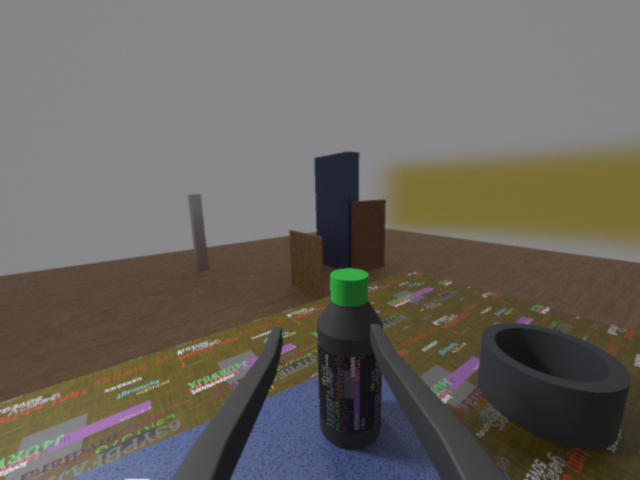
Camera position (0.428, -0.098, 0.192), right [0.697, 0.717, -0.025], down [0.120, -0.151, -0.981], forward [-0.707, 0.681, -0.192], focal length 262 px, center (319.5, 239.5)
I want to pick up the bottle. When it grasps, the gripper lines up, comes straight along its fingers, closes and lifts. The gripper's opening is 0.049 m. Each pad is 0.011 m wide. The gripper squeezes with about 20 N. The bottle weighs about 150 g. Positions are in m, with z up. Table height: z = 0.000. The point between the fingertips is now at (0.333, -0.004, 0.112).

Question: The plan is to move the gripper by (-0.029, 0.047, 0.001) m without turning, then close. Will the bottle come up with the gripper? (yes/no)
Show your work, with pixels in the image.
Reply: Open fingertips: (310, 295) and (374, 293)
Their height above the table: 0.113 m
Way in: clear.
The fingers overlap it by 0.014 m from their tips.
Width at the pads: 0.028 m
Once gripped, the pads press on it about 20° from head-on.
Weight: about 150 g
Center of mass: (349, 362)
The pads can hold that.
Answer: yes

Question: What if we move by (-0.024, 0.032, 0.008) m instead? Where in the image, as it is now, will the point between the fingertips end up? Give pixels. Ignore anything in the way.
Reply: (333, 293)

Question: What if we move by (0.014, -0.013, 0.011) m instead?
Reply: (328, 335)
